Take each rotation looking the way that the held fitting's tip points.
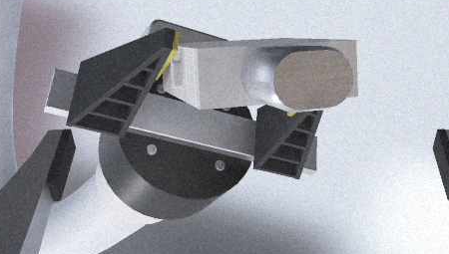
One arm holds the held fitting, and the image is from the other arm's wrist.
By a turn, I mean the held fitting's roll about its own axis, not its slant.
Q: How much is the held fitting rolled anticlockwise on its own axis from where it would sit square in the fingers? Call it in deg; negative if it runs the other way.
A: -19
